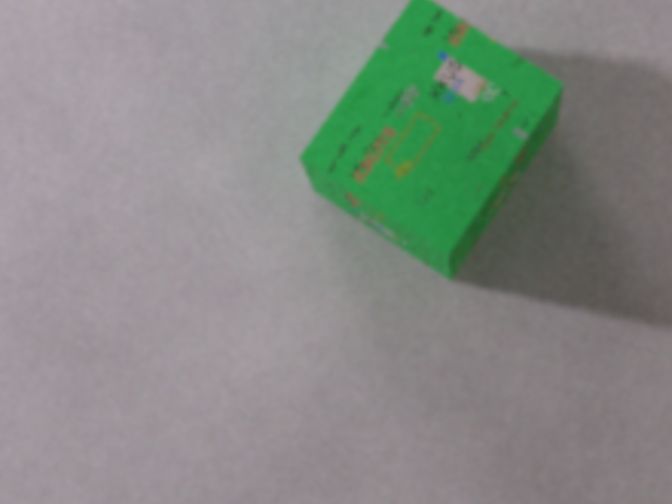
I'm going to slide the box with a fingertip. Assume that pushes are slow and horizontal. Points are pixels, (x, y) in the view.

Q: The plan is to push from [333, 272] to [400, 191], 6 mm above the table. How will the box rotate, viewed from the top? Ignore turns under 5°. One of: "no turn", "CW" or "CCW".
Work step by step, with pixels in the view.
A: In the view, it goes mostly up.
The center of mass is at [434, 139]. Projected to the push's height, it's at [435, 152].
The push's line passes through the center of mass.
Pushing up, through the center of mass, slides it with almost no turn.
Answer: no turn
